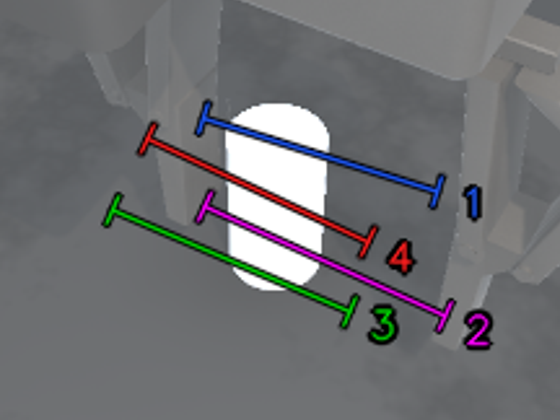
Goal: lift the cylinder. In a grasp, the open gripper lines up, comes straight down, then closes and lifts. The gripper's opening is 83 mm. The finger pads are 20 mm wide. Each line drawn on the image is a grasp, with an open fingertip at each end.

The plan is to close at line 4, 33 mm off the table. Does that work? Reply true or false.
true
